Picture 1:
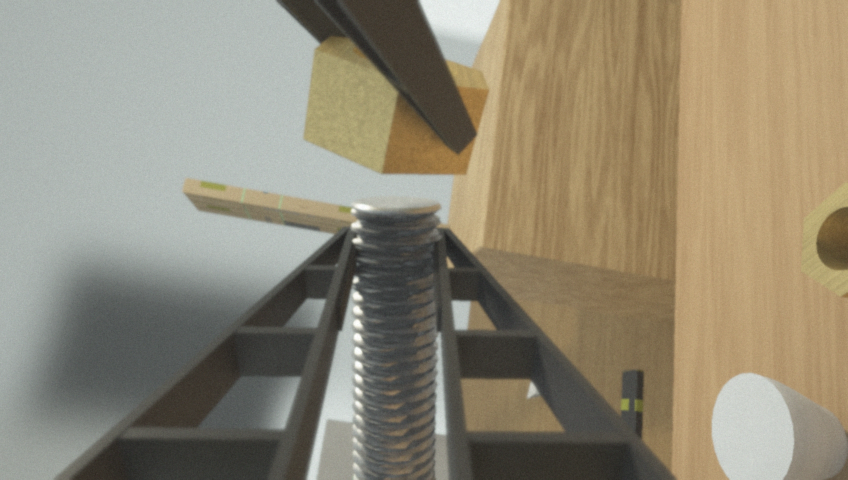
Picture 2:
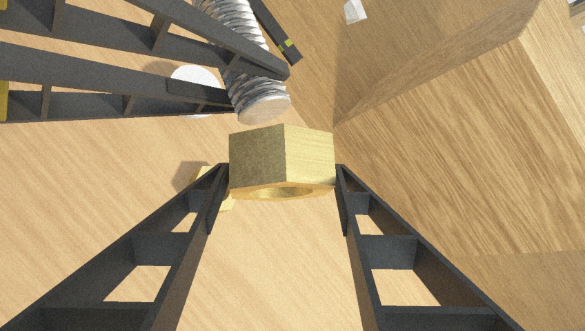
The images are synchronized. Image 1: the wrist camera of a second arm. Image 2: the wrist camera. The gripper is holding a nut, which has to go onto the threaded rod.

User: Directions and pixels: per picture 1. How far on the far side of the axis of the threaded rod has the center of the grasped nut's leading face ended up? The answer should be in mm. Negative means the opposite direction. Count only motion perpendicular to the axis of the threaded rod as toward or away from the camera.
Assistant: -1

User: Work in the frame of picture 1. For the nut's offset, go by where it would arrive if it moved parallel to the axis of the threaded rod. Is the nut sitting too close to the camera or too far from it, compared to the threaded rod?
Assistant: Too close

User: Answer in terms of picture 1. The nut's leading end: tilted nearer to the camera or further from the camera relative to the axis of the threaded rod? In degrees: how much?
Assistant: further, 16°

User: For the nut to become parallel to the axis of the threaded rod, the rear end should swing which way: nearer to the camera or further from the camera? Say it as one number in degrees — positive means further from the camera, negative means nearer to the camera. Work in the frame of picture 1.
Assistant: 16

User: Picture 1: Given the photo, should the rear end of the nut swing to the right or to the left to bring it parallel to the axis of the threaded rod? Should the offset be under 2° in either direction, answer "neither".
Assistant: left

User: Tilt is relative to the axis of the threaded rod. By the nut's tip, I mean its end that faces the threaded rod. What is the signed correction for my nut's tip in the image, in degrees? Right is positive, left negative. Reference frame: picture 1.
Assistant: 11°
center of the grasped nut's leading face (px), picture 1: (388, 143)
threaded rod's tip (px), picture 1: (396, 201)
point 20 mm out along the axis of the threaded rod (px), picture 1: (397, 122)
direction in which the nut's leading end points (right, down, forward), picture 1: [-0.22, 0.87, 0.45]
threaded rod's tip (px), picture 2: (265, 112)
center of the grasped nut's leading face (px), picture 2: (279, 142)
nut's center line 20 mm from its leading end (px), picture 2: (281, 191)
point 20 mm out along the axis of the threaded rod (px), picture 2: (283, 155)
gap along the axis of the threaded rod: 15 mm
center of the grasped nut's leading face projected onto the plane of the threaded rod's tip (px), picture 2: (265, 110)
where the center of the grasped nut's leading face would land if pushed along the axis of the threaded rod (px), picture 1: (388, 202)
